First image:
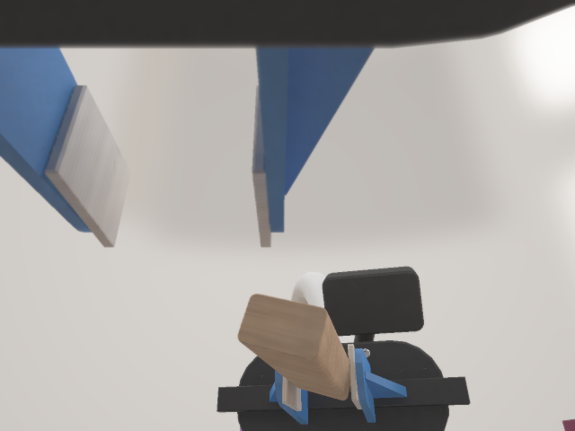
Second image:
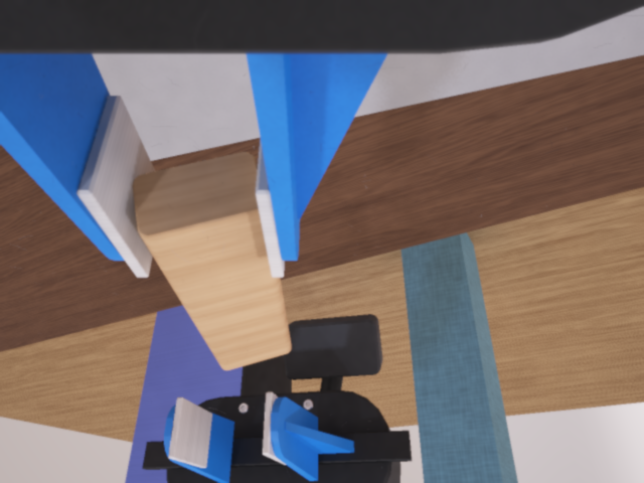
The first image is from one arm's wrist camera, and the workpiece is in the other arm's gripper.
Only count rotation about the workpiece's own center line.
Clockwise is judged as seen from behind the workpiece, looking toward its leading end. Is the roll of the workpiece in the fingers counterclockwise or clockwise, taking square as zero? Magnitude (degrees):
counterclockwise, 16.6°
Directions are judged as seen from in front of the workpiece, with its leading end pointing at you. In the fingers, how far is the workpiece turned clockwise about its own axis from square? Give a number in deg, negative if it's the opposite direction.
16.6
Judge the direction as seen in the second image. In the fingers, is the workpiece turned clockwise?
no
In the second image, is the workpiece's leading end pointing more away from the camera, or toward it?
away
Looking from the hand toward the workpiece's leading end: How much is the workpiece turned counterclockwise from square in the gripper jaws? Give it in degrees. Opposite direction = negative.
16.6
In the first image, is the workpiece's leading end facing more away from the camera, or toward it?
toward
